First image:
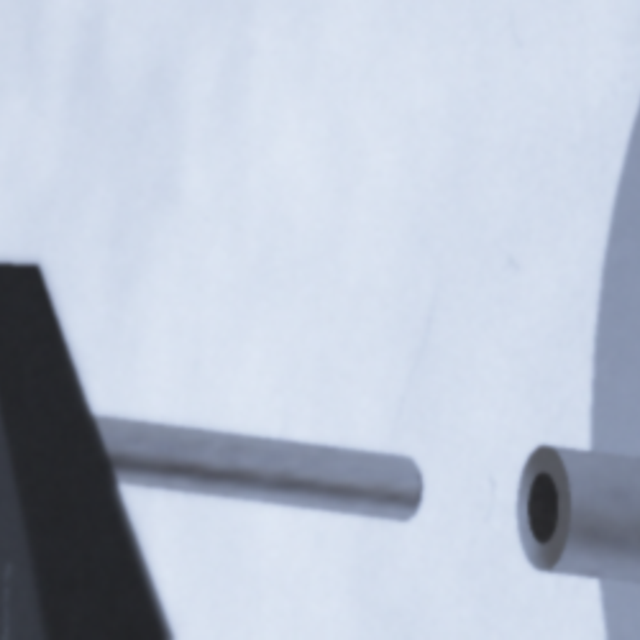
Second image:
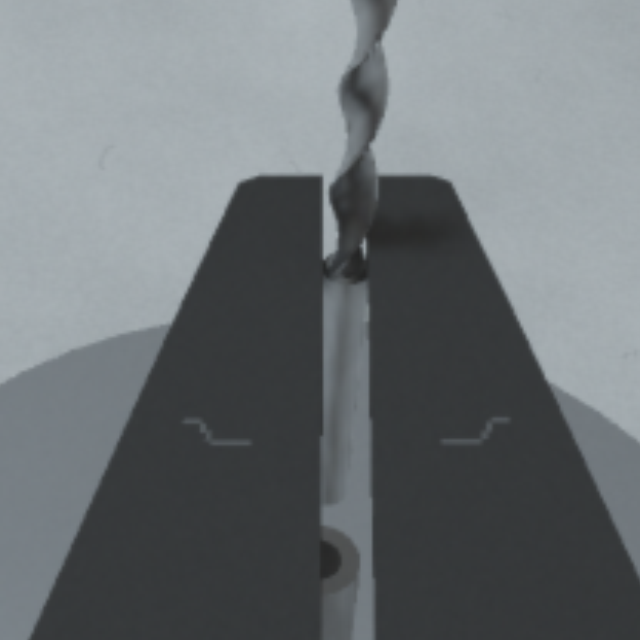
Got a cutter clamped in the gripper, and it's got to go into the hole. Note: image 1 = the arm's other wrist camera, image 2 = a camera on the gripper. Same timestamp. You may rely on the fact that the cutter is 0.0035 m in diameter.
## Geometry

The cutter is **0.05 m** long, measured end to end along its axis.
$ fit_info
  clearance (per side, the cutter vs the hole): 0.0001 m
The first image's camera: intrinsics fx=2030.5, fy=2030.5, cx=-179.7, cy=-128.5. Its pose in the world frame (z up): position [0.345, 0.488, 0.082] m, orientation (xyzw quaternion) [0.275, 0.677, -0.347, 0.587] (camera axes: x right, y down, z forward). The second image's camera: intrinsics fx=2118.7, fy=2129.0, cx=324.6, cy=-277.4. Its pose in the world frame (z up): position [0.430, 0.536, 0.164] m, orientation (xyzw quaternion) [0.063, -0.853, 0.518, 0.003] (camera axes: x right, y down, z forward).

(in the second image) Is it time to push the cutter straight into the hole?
Yes. It's lined up and straight, so slide it straight in.
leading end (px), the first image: [413, 489]
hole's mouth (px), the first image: [542, 507]
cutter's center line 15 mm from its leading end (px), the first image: [144, 453]
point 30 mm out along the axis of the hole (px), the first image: [5, 437]
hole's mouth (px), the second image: [317, 559]
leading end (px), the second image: [324, 490]
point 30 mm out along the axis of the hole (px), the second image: [346, 262]
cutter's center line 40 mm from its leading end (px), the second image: [365, 62]
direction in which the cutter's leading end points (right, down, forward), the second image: [-0.07, 0.88, 0.46]
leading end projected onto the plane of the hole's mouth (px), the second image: [317, 558]
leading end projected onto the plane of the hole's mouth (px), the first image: [542, 506]

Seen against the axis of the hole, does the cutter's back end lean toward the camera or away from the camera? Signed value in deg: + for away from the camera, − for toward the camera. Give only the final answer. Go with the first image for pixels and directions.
0
